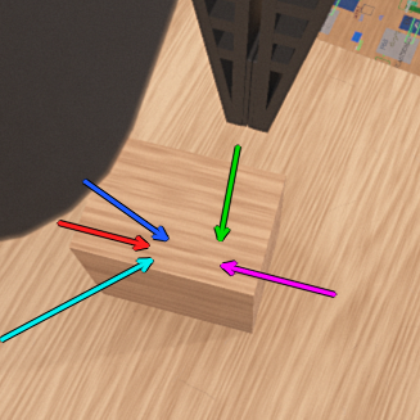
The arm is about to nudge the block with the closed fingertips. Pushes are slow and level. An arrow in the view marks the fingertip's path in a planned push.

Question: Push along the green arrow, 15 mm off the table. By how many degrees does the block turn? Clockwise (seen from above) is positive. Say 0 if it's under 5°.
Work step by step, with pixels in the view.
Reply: The push goes from (237, 147) to (220, 238).
In the view, it goes mostly down.
The center of mass is at (187, 239). Projected to the push's height, it's at (190, 253).
The push's line passes right of the center of mass.
Pushing down, right of the center of mass, turns it clockwise.
Answer: 13
